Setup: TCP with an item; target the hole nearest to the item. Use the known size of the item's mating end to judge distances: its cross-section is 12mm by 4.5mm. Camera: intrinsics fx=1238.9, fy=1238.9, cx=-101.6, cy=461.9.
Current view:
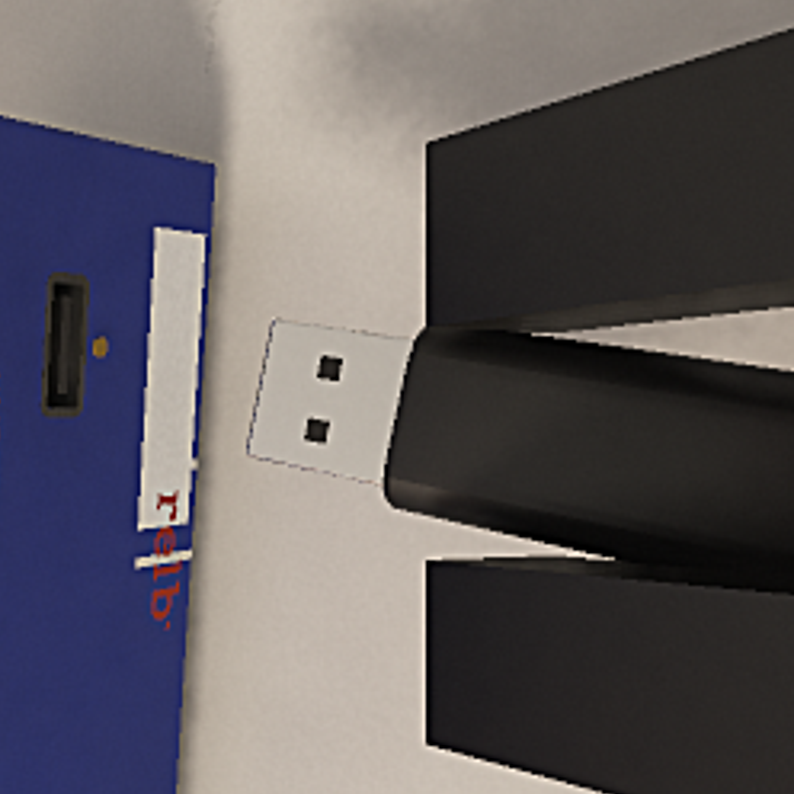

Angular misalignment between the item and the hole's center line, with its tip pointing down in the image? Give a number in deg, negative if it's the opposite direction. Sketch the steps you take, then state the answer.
Tip at (267, 387)
30 mm back along its center line: (661, 461)
If it were straight, that would be at (655, 411)
The difference has a component of 51.3 px down in the image
At about 14.05 px/mm, that's 51.3 / 14.05 = 3.7 mm
Its back end leans asin(3.7 / 30) = 7° that way, so its tip points up in the image
Answer: -7

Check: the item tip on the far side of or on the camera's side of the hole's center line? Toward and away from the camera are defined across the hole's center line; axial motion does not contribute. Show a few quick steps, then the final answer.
Tip at (267, 387), hole at (65, 345)
Gap along the axis ≈ 21.1 mm
Pushed straight in, it lands at (75, 375)
Its miss has a component of 12.1 px away from the camera
Scale that way ≈ 6.38 px/mm
Offset = 12.1 / 6.38 = 1.9 mm
Answer: far side

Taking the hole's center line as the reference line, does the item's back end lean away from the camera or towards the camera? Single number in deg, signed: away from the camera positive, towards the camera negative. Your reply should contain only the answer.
+10
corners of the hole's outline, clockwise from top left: (52, 280), (84, 283), (77, 408), (46, 409)
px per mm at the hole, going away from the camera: 6.5
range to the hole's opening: 12.3 cm
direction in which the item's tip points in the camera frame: [-0.79, -0.21, 0.58]
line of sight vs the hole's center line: 51 degrees
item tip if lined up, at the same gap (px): (258, 353)
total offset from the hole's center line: 3.5 mm
